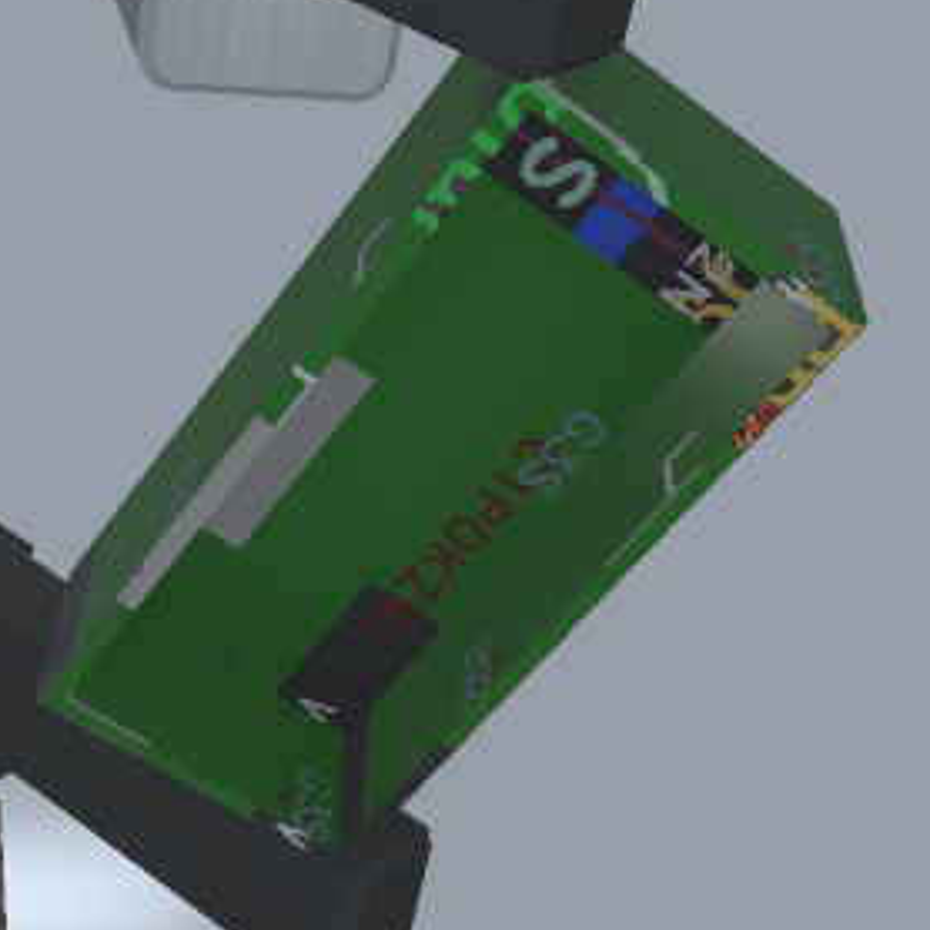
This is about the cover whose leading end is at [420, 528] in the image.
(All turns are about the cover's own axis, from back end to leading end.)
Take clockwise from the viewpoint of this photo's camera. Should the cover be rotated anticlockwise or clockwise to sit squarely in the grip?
anticlockwise
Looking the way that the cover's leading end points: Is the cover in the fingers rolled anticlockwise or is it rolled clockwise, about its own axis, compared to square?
anticlockwise
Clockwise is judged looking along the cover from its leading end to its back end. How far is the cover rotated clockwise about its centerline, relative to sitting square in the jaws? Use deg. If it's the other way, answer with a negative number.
26.2
